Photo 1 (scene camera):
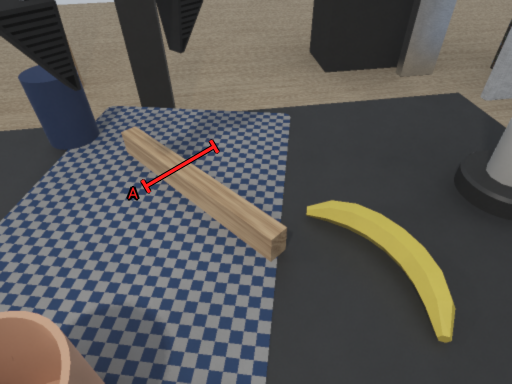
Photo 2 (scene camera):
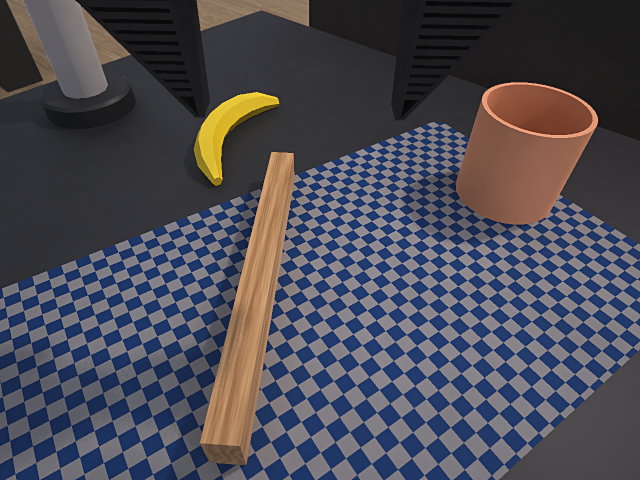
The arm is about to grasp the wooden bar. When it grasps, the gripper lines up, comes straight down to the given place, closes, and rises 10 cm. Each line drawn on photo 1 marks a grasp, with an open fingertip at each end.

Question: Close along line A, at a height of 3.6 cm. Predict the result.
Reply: The fingers miss it, and close on air.
